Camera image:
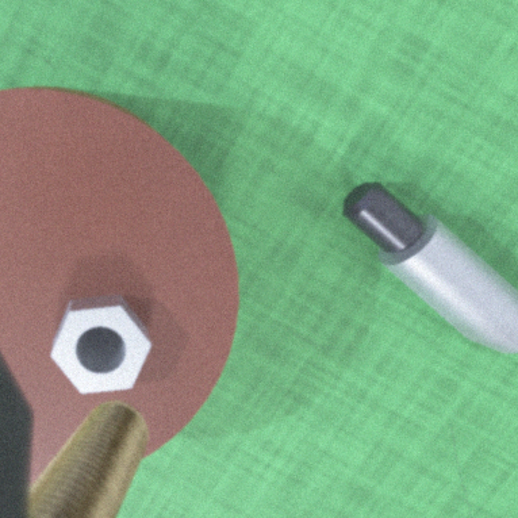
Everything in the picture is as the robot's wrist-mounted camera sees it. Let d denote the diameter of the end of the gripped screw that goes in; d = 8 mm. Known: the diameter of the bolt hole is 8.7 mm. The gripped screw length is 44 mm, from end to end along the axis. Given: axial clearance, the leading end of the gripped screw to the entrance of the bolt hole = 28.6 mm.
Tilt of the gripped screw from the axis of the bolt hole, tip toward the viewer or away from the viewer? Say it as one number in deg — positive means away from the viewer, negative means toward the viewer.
13
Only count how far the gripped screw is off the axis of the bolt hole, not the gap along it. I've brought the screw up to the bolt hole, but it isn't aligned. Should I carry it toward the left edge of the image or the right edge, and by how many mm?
The left edge, 2 mm
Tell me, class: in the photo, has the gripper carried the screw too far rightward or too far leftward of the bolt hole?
It has carried it too far rightward.
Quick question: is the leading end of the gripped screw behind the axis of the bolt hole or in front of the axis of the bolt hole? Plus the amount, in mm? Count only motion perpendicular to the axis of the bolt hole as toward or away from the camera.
in front, 2 mm
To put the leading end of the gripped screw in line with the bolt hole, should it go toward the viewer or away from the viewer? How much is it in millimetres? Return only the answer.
away, 2 mm
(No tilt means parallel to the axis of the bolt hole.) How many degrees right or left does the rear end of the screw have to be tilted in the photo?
13° right.
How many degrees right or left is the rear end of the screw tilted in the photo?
13° left.
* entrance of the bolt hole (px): [100, 350]
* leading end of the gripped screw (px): [117, 431]
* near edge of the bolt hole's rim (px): [99, 326]
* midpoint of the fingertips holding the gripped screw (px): [39, 508]
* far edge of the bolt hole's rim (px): [101, 374]
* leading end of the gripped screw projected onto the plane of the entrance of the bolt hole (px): [112, 337]
